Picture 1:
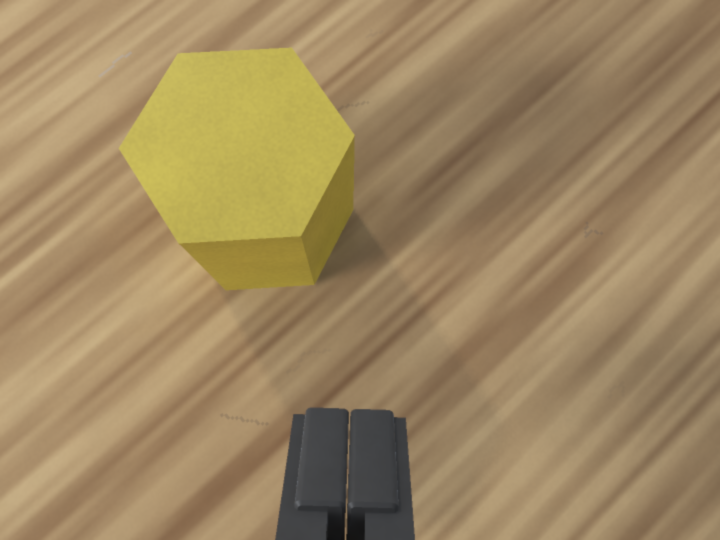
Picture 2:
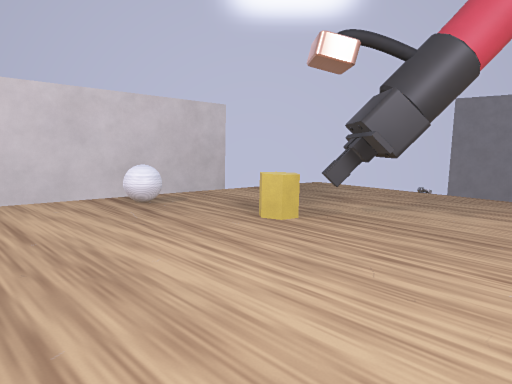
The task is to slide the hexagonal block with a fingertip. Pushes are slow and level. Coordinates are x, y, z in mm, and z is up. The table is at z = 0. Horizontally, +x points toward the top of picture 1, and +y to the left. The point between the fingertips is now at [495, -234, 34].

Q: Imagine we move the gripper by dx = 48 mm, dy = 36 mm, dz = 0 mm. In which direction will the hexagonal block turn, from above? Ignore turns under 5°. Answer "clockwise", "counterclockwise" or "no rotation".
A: clockwise

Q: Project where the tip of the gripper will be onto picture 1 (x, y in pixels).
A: [153, 180]
